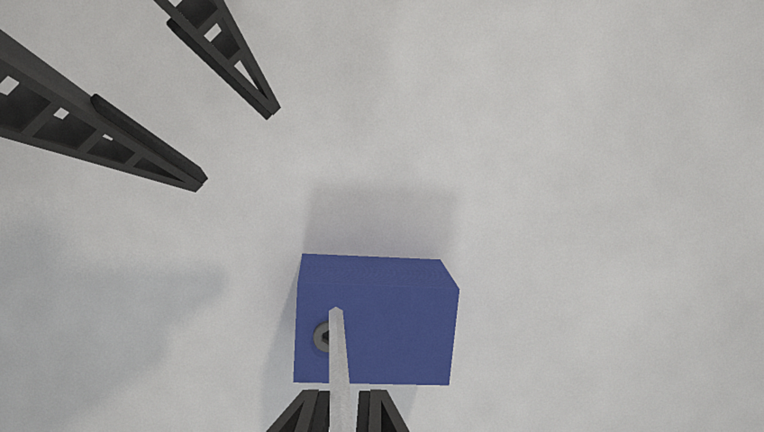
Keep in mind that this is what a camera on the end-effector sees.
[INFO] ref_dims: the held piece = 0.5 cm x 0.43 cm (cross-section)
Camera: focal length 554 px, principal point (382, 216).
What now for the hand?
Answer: Swing the held piece's back end 6 degrees to the far side, pivoting on its leading end. Roll it 4 degrees clockwise, as seen from its back end. Shift the held piece 2.4 mm left and 18.1 mm to the far side. Then slide it straight in.
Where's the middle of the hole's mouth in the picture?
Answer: (329, 338)
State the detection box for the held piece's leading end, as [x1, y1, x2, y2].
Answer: [328, 306, 342, 321]
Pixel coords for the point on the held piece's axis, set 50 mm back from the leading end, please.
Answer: (339, 378)
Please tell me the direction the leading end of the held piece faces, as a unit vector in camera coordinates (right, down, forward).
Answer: [-0.10, -0.12, 0.99]
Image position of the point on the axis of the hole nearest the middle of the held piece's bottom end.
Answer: (329, 366)
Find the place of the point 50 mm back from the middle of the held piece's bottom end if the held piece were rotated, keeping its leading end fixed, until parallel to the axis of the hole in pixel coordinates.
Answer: (338, 400)
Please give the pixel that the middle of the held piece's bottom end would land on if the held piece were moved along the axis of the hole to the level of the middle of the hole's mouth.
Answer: (335, 290)
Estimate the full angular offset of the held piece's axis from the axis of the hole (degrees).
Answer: 6 degrees
